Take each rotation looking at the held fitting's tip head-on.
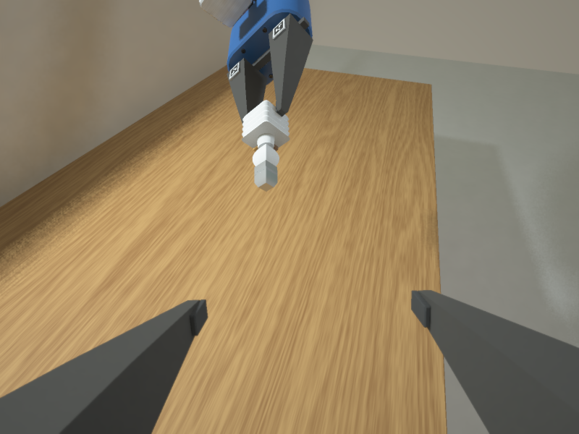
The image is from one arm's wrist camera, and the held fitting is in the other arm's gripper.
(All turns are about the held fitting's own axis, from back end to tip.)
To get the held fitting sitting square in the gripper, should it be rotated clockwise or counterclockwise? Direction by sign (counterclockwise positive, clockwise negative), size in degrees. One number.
0
